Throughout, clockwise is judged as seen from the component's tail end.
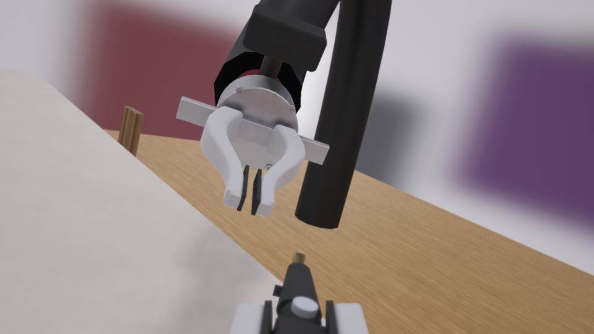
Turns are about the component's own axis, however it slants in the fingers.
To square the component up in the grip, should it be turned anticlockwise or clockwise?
anticlockwise

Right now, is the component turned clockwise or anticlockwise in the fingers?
clockwise
